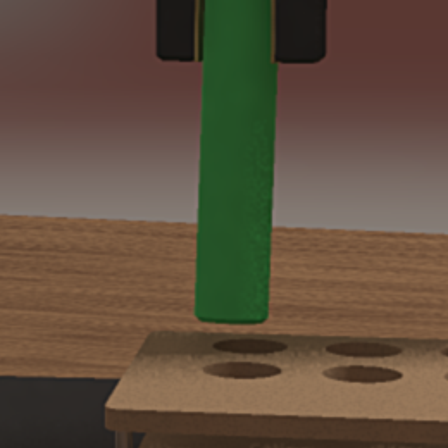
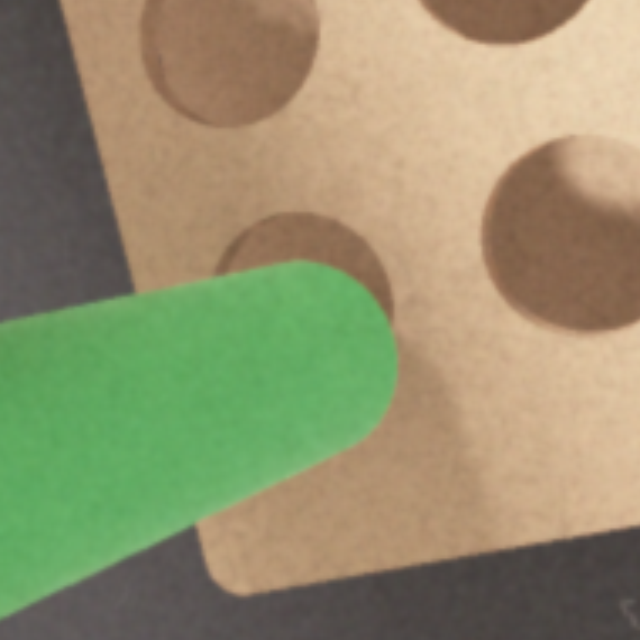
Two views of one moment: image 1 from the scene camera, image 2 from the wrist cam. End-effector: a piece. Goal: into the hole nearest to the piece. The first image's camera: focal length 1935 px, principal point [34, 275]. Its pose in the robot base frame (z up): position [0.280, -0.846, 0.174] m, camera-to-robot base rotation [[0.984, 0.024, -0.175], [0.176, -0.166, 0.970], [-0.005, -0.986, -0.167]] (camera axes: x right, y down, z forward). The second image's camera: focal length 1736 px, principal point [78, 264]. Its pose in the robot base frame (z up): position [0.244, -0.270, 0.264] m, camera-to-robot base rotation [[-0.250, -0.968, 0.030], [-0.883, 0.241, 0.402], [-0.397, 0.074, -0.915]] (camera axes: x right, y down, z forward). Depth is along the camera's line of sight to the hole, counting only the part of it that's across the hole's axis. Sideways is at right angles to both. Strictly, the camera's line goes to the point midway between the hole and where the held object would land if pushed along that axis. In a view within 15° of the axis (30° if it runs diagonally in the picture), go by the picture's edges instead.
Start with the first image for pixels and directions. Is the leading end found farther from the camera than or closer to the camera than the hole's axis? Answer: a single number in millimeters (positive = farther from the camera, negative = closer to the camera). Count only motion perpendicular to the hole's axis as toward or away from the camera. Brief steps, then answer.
The first image: leading end at [231, 321], hole at [250, 346]
The second image: leading end at [308, 357], hole at [299, 306]
Let g be the gap along the axis, d the offset away from the first image's camera, and s the offset to the right in the first image
s ≈ -6.5 mm
In the first image it looks 8.2 mm out along the axis: 0.98 g + 0.2 d = 8.2
In the second image it looks 1.0 mm out along the axis: 0.29 g + 0.96 d - 0.01 s = 1.0
Solving: g = 8.7 mm, d = -1.7 mm
So: -1.7
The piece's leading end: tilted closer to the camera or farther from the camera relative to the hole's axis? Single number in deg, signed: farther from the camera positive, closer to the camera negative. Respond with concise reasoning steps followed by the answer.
If it were straight, the piece would be seen about 79° from end-on
It's seen about 85° from end-on
Its rear end leans 85 - 79 = 6° farther from the camera, so its leading end points closer to the camera
So: -6
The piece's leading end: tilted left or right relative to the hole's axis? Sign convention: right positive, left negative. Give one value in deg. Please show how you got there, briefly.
Leading end at [231, 321]
50 mm back along its center line: [236, 173]
If it were straight, that would be at [232, 174]
The difference has a component of 3.6 px right
At about 3.01 px/mm, that's 3.6 / 3.01 = 1.2 mm
Its rear end leans asin(1.2 / 50) = 1° that way, so its leading end points left
So: -1
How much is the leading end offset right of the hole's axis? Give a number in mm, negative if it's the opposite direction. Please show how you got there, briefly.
Leading end at [231, 321], hole at [250, 346]
Gap along the axis ≈ 8.7 mm
Pushed straight in, it lands at [230, 347]
Its miss has a component of 19.4 px left
Scale that way ≈ 2.98 px/mm
Offset = 19.4 / 2.98 = 6.5 mm
So: -6.5
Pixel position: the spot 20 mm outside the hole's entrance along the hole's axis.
[250, 288]
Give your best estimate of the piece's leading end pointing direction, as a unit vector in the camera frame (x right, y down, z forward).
[-0.03, 1.00, 0.06]
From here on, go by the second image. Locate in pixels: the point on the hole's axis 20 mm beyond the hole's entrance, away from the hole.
[253, 322]
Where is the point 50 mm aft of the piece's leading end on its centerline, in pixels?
[124, 420]
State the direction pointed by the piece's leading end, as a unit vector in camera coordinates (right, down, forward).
[0.49, -0.08, 0.87]
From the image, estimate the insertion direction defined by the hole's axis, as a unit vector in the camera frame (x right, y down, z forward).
[0.40, -0.07, 0.91]
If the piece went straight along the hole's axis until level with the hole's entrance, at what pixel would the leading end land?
[326, 349]
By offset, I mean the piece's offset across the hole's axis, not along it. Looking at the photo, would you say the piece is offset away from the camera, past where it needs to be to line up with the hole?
No
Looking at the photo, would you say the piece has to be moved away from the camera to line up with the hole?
Yes
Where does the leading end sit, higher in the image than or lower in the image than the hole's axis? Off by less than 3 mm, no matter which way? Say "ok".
Lower
